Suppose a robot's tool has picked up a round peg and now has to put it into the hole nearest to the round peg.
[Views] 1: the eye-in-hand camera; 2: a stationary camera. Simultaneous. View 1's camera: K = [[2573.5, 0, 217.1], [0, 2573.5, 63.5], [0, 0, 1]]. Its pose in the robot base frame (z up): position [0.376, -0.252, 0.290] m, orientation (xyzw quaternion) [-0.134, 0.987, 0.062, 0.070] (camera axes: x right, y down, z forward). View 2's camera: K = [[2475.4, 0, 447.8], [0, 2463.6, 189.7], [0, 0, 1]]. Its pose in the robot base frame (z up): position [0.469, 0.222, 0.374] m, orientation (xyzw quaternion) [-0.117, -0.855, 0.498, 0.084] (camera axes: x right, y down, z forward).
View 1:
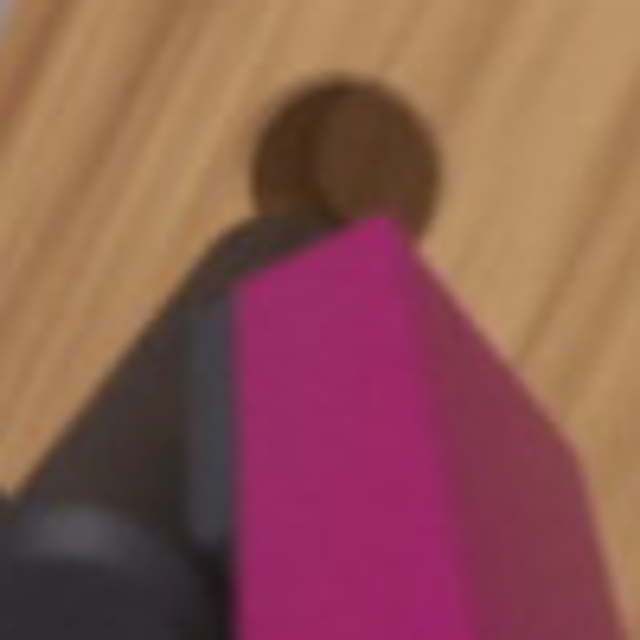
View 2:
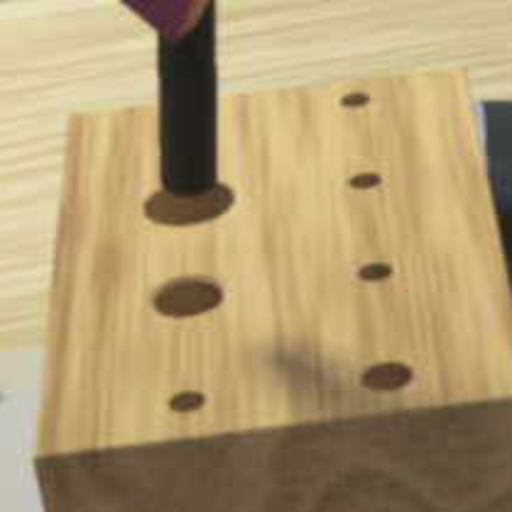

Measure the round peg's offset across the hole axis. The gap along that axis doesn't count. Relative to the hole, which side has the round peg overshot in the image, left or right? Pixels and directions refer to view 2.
Right
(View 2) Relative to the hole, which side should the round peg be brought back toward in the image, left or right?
Left
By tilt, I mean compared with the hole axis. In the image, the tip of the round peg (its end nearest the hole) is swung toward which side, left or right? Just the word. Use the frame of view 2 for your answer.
left
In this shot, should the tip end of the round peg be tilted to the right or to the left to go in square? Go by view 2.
It should be tilted to the right.
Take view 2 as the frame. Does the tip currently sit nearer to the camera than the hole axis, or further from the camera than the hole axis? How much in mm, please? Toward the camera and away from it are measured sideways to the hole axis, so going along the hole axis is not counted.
nearer, 3.8 mm
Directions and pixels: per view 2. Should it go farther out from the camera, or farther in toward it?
Farther out from the camera, 3.8 mm.
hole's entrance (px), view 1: (340, 183)
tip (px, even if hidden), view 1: (281, 298)
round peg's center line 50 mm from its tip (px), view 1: (151, 522)
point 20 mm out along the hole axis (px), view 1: (277, 209)
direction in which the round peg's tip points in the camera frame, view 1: [0.15, -0.12, 0.98]
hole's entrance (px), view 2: (188, 295)
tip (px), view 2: (188, 187)
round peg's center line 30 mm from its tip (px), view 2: (187, 56)
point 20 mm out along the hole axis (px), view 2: (173, 214)
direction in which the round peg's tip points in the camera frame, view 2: [-0.04, 0.87, 0.50]
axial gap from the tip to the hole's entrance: 28.0 mm
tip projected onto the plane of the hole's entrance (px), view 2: (208, 301)
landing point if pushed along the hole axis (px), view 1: (369, 248)
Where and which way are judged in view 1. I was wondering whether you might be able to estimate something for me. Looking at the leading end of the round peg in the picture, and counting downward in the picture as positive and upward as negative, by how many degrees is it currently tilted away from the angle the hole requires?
-4°
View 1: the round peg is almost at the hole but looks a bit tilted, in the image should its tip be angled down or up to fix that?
its tip should be angled down.
